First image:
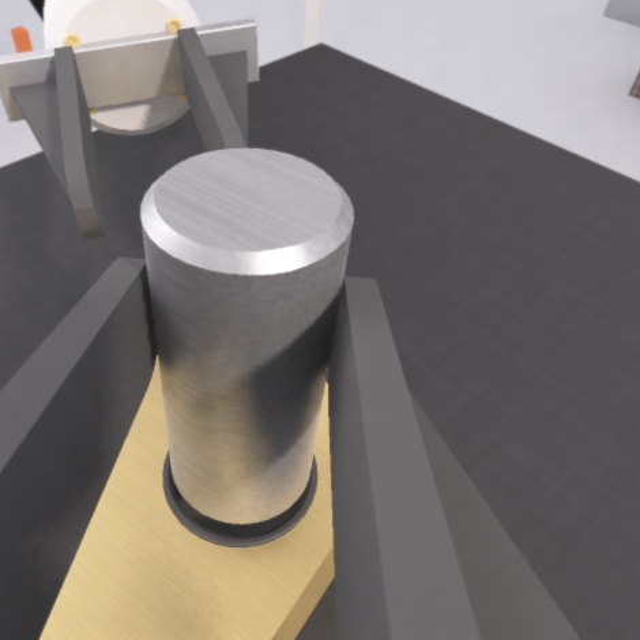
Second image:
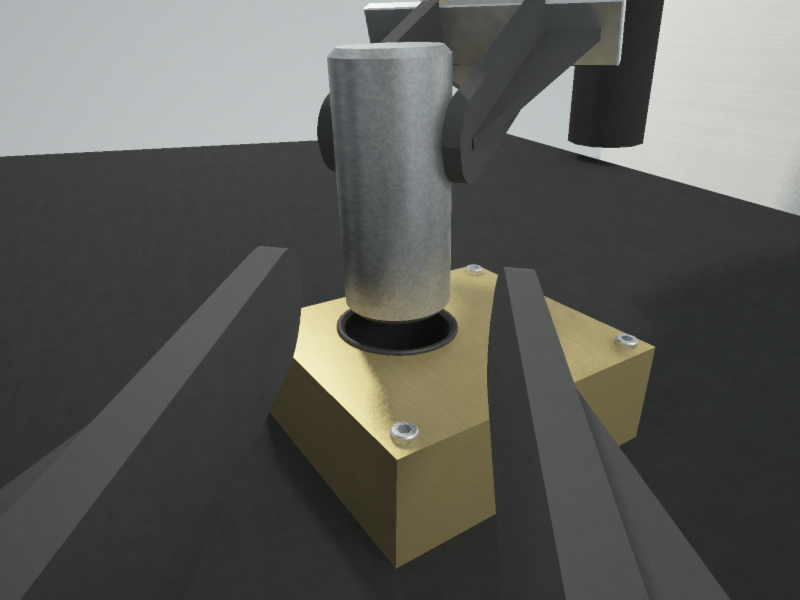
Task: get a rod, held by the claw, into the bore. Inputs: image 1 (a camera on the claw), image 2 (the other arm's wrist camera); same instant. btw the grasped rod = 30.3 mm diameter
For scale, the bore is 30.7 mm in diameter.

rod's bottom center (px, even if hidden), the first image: (241, 463)
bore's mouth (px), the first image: (240, 468)
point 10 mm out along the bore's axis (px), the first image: (239, 445)
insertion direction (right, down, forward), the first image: [0.00, 0.69, 0.72]
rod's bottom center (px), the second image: (398, 302)
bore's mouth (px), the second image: (397, 322)
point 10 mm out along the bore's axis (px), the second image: (397, 291)
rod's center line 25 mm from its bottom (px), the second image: (395, 220)
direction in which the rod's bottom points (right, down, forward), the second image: [0.03, 0.90, 0.44]
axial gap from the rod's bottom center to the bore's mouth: 5.6 mm
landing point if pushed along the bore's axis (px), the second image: (398, 319)
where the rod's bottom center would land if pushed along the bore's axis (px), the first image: (241, 475)
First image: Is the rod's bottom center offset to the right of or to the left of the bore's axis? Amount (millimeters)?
right, 0.3 mm
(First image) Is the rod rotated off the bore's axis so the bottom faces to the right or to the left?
left
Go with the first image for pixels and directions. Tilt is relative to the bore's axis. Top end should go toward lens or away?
toward
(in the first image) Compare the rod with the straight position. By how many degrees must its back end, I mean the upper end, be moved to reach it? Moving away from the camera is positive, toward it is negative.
-2°
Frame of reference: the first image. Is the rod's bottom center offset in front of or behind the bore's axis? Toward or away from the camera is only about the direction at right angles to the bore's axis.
in front
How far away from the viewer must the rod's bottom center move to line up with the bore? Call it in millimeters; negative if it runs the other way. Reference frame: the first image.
1.8
